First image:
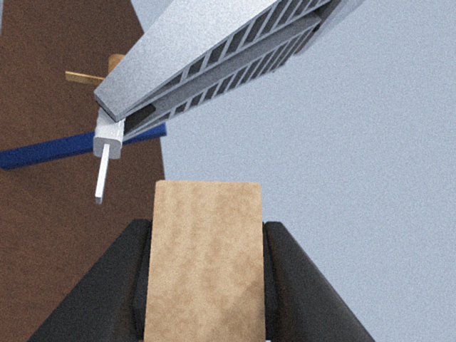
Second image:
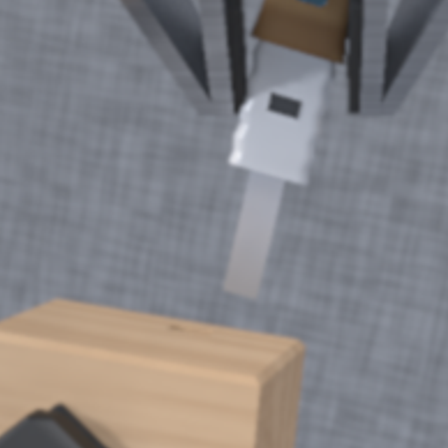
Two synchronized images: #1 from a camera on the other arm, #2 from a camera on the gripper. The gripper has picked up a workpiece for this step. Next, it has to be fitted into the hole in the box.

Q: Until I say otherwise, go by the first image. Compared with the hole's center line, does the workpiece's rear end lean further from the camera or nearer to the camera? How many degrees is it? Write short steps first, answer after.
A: Leading end at (98, 200)
20 mm back along its center line: (110, 128)
If it were straight, that would be at (108, 122)
The difference has a component of 5.6 px further from the camera
At about 1.88 px/mm, that's 5.6 / 1.88 = 3.0 mm
Its rear end leans asin(3.0 / 20) = 9° that way, so its leading end points nearer to the camera
So: further, 9°
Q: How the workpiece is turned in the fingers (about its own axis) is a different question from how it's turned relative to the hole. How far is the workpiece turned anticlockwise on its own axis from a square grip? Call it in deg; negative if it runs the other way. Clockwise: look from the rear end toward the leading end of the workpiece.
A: 1
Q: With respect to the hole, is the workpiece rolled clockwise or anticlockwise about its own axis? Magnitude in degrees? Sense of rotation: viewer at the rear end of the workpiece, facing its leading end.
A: anticlockwise, 13°
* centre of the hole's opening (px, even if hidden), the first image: (186, 205)
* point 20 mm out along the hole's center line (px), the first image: (190, 127)
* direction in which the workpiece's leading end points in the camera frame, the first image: [0.02, 0.87, -0.50]
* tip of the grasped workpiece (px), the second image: (239, 293)
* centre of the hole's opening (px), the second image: (190, 330)
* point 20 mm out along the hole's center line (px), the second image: (204, 120)
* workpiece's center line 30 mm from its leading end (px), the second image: (305, 15)
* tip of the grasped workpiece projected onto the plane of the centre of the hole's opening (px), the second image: (239, 299)
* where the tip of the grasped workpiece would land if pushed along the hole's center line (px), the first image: (97, 203)
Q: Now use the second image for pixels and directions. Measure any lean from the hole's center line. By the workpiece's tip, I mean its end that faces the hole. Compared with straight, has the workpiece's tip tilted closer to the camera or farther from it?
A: Farther from the camera.
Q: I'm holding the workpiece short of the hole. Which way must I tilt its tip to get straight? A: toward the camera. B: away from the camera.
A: A
